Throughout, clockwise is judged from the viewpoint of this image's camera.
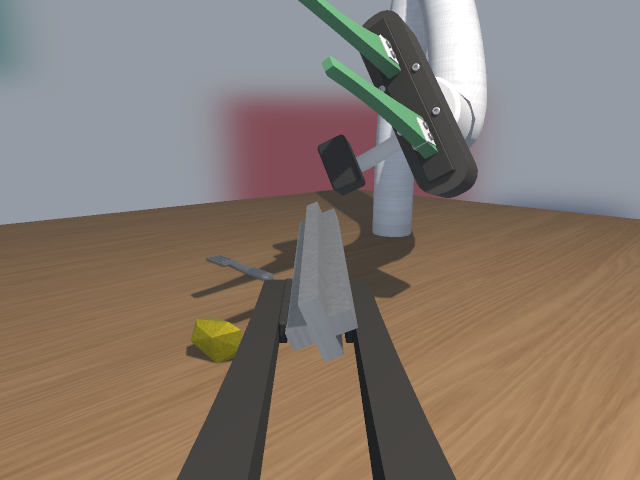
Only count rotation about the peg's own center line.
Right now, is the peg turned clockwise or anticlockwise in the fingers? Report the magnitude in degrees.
anticlockwise, 22°
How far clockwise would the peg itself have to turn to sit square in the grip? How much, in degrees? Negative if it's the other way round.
+22
